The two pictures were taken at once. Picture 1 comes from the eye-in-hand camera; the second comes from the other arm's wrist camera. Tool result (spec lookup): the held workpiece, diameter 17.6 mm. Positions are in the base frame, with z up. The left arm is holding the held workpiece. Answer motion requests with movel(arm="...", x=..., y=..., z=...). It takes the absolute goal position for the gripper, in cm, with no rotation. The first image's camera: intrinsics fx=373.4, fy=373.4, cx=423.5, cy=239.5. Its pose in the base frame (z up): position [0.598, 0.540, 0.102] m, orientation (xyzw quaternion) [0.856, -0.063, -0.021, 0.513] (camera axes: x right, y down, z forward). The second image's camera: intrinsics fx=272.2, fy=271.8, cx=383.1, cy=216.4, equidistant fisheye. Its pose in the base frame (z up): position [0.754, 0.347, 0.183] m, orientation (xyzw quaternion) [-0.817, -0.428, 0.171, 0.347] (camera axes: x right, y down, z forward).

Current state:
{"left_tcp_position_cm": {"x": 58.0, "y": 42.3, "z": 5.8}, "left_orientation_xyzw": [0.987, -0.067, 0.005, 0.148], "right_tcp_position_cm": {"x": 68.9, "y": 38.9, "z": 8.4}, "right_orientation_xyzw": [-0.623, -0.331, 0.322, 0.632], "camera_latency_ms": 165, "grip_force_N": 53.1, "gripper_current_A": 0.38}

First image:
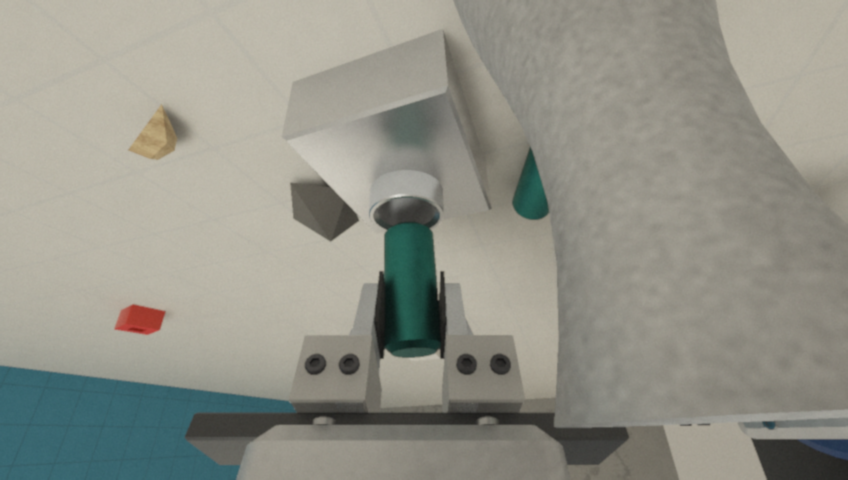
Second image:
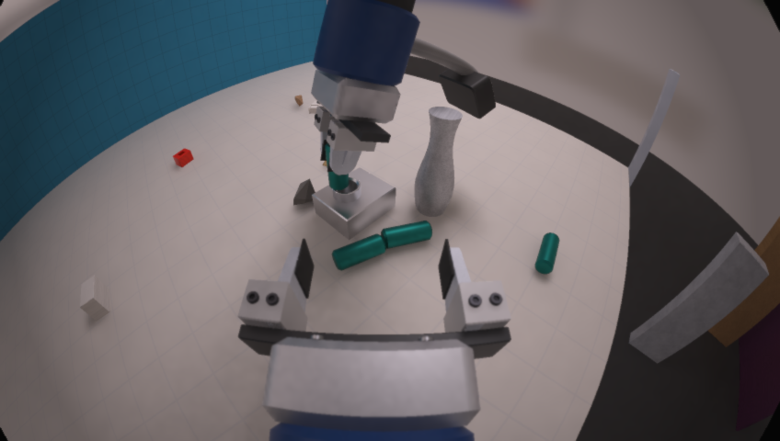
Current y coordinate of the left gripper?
42.3
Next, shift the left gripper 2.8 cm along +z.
movel(arm="left", x=58.0, y=42.3, z=8.6)
